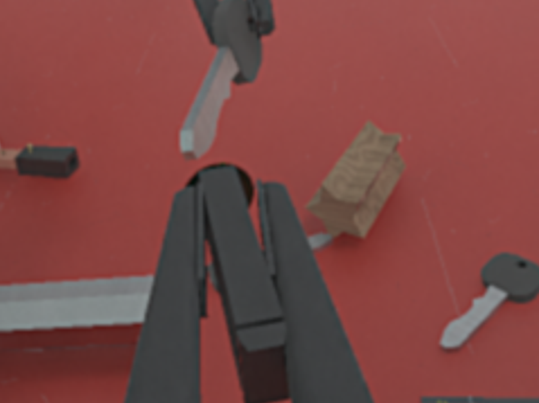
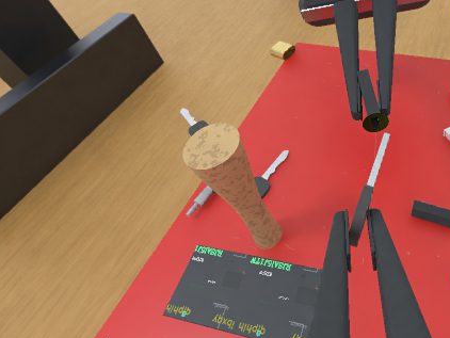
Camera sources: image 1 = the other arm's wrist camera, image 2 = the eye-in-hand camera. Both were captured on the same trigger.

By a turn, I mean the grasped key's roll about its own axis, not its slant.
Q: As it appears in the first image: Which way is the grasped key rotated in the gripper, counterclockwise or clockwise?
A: counterclockwise
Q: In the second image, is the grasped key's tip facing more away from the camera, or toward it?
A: away
